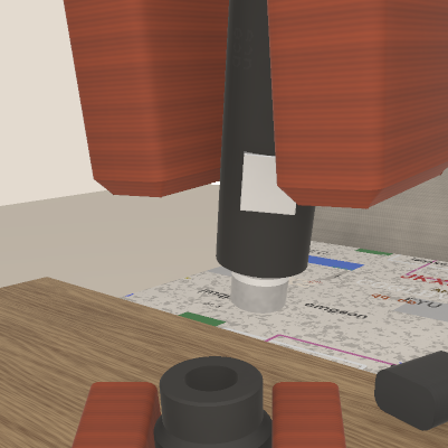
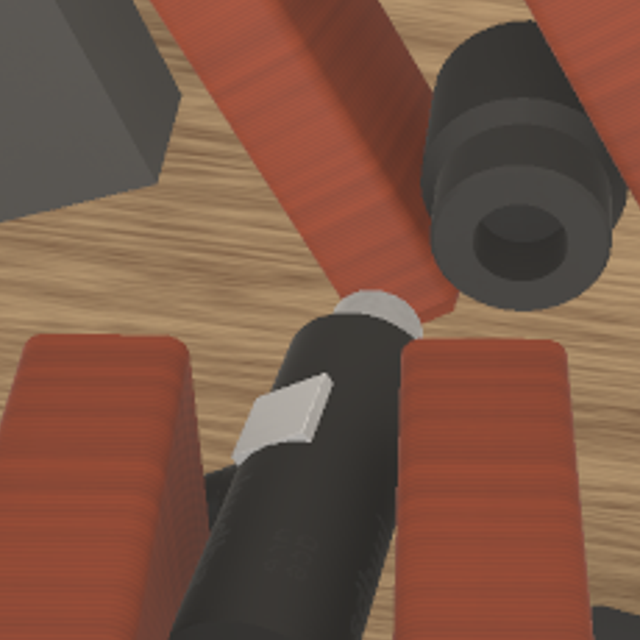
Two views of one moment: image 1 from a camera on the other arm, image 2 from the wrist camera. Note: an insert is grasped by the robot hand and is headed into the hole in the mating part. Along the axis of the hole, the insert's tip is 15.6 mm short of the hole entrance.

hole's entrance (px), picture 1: (211, 377)
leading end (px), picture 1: (258, 301)
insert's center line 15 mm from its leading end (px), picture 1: (268, 184)
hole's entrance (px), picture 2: (520, 243)
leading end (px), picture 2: (378, 325)
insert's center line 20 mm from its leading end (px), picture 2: (313, 508)
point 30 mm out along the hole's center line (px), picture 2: (504, 496)
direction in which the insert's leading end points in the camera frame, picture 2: [0.20, -0.60, 0.77]
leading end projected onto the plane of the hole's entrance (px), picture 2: (397, 208)
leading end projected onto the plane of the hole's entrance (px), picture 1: (258, 405)

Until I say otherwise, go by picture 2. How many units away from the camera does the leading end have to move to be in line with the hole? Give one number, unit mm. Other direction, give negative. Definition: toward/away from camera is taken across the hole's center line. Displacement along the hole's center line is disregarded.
+2

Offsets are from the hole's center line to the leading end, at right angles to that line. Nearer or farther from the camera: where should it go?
farther

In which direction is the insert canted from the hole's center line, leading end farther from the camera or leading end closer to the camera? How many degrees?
0°

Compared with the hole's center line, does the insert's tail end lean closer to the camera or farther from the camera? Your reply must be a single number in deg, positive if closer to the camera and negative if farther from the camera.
0

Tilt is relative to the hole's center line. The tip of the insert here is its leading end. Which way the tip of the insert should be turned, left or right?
It should be turned to the left.
